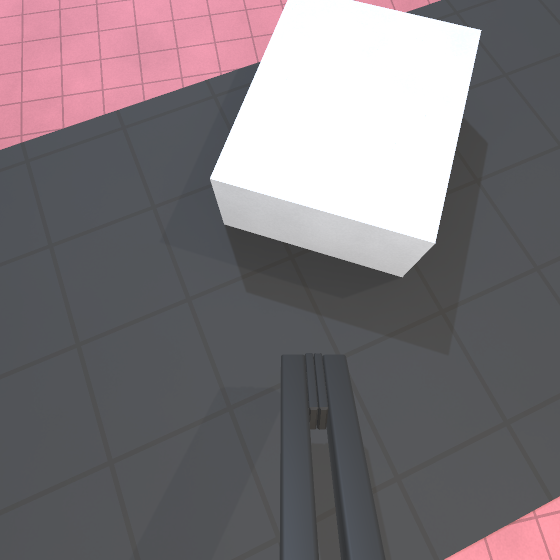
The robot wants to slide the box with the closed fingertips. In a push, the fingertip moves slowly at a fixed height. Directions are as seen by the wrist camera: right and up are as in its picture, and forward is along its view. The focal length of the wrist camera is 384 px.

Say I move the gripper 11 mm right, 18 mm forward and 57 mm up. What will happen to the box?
It slides along with almost no turn.
